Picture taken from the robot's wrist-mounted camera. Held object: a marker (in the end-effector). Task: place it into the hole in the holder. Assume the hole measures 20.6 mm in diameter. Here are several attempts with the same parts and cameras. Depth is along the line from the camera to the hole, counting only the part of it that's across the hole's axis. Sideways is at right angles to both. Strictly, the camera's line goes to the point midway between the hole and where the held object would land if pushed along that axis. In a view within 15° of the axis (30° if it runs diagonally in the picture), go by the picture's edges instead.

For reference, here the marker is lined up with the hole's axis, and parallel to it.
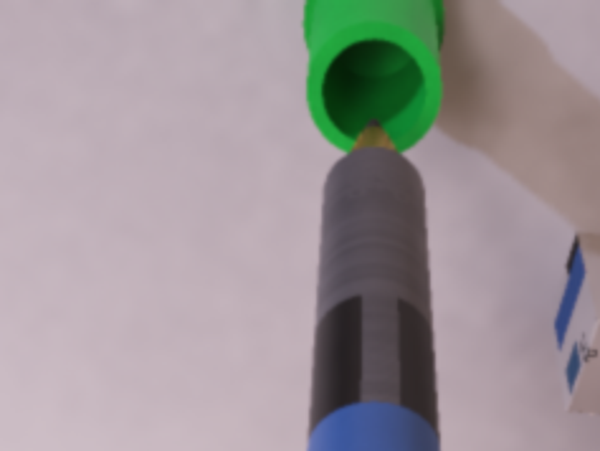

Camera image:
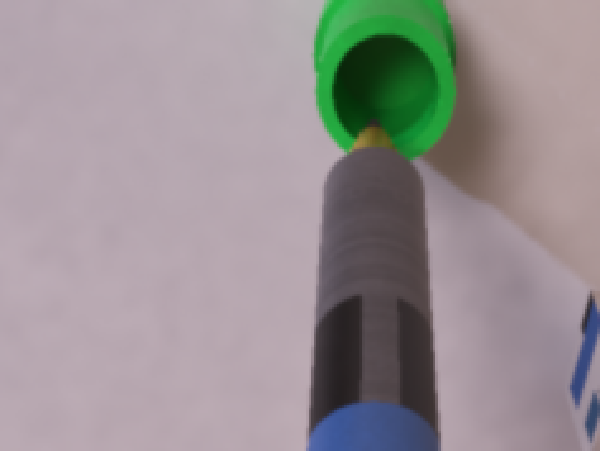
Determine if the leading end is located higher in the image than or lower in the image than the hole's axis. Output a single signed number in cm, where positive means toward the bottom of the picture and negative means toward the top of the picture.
0.4
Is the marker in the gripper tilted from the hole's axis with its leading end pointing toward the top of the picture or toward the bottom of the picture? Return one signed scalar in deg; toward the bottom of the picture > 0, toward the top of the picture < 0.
-11
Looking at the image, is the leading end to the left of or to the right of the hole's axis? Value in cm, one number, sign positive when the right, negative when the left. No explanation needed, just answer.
-0.2

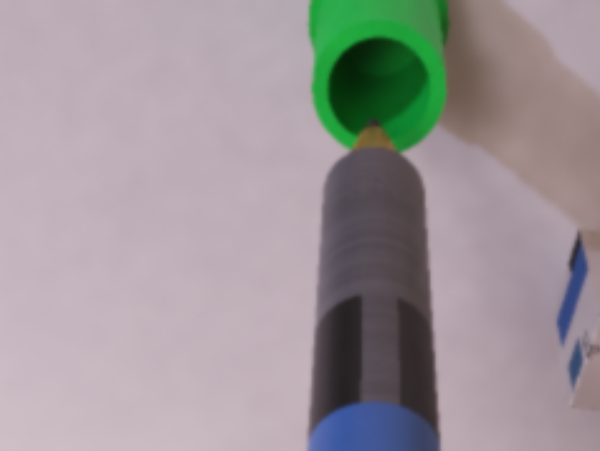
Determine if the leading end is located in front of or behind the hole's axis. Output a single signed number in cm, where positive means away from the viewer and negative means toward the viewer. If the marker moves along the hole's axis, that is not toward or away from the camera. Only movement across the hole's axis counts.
-0.1
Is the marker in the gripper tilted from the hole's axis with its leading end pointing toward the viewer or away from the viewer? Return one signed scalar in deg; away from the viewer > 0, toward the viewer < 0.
0
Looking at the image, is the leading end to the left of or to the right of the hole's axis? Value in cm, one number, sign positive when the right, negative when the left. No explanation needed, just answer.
-0.1

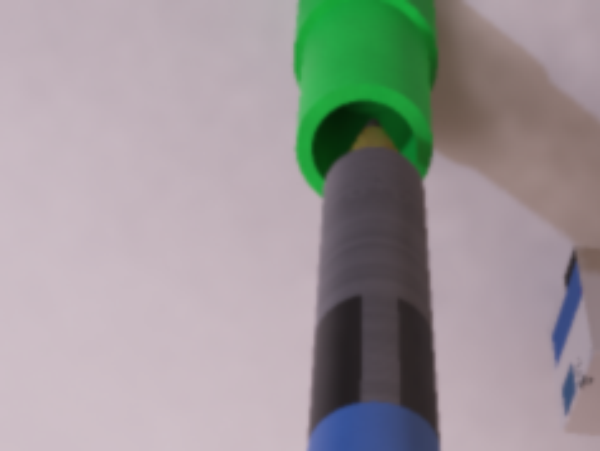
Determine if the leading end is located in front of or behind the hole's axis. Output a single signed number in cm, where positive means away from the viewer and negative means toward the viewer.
-0.6
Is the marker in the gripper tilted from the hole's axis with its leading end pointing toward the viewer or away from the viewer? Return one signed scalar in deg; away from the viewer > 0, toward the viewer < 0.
5
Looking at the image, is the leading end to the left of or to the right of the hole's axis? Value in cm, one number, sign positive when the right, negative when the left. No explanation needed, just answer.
0.2

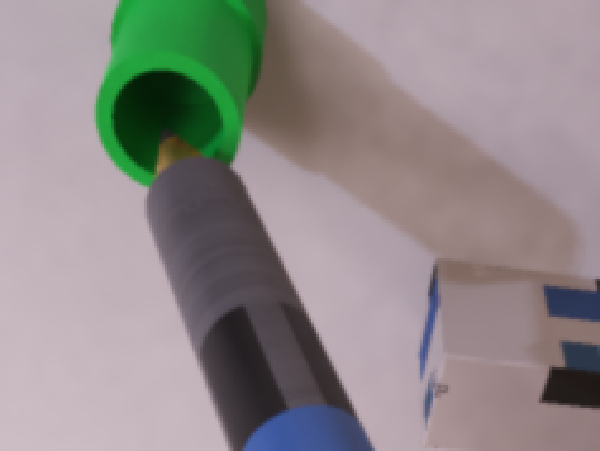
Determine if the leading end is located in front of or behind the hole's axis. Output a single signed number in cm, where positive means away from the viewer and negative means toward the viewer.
0.1
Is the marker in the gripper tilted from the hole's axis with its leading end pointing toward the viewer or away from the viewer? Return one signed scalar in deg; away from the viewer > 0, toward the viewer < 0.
6

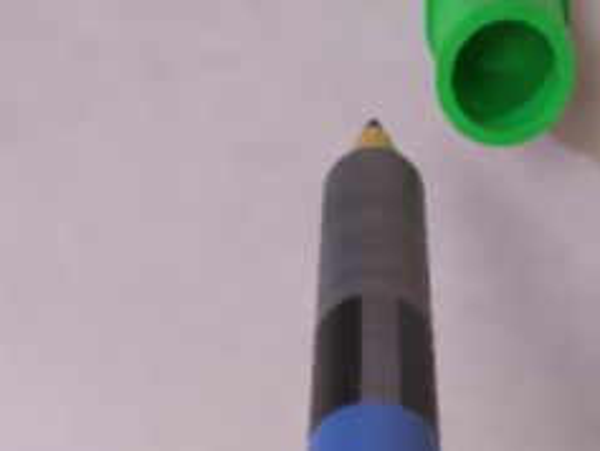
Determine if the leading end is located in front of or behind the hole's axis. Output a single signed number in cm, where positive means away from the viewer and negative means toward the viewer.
0.3
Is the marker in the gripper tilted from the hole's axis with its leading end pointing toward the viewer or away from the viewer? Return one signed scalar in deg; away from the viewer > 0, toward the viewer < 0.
-3
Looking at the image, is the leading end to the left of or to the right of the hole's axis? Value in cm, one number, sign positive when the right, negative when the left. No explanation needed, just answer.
-2.5

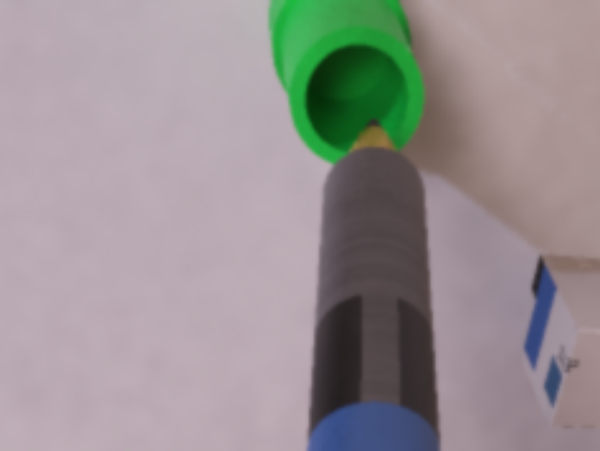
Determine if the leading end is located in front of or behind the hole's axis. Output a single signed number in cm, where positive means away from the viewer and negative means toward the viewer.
0.1
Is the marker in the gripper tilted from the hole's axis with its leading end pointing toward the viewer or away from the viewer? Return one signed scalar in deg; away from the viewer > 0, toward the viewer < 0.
-4
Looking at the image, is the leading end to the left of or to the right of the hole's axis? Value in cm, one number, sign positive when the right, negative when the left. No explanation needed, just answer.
0.2

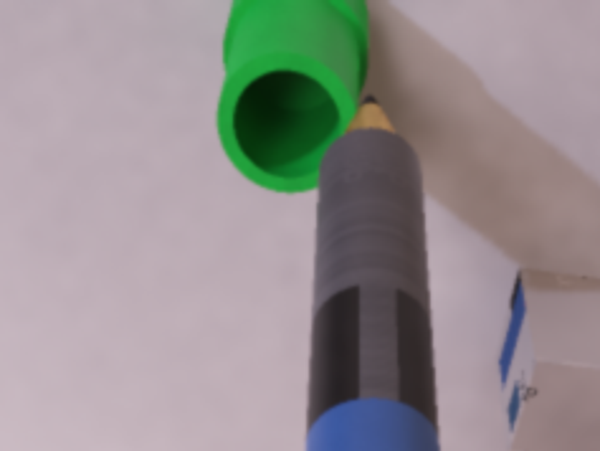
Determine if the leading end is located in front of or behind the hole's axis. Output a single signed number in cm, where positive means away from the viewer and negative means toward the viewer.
-0.7
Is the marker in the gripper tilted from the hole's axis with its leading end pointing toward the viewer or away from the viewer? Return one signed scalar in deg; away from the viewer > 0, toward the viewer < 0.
-4
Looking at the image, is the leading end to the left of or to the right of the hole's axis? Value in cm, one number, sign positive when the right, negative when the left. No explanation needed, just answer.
1.5
